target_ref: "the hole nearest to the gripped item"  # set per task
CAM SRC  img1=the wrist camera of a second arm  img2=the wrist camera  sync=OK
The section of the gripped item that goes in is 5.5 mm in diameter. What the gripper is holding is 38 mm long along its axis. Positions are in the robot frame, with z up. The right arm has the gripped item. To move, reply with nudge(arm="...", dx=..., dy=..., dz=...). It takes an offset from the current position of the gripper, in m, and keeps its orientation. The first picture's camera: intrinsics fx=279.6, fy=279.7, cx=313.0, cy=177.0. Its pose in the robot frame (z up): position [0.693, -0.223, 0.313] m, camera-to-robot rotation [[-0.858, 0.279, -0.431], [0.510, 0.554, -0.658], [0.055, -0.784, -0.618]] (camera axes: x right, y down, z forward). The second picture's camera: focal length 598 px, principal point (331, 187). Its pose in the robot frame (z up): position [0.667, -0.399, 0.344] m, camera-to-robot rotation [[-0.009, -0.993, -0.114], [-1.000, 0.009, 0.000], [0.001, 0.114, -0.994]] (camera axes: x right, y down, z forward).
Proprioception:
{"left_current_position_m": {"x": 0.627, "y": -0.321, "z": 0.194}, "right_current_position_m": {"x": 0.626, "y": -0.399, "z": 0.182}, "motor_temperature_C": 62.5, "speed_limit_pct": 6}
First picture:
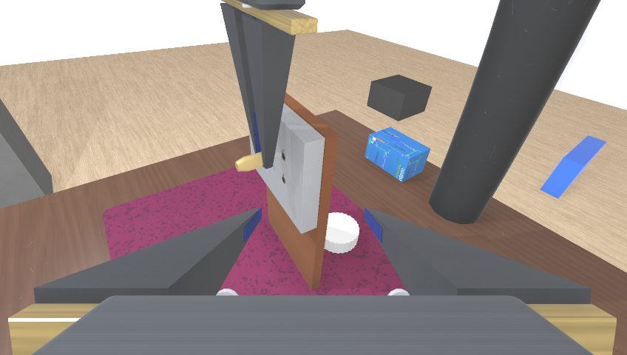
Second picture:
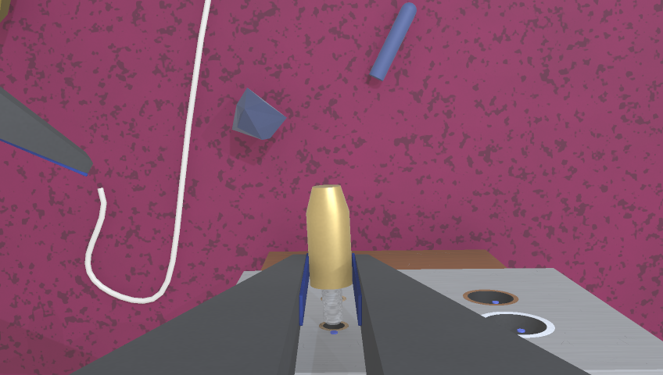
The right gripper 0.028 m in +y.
nudge(arm="right", dx=0.000, dy=0.028, dz=0.000)
